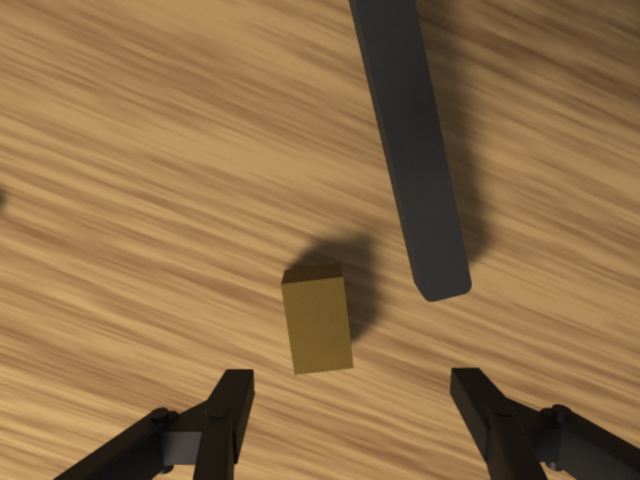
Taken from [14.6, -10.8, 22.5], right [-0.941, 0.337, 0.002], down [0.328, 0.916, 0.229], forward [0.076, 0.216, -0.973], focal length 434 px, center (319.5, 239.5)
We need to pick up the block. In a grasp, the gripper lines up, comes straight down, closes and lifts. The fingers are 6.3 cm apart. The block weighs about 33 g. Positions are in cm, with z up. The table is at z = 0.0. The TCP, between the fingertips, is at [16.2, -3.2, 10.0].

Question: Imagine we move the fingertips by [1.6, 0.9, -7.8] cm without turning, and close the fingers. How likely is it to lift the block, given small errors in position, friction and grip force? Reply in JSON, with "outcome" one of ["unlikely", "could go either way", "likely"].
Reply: {"outcome": "could go either way"}
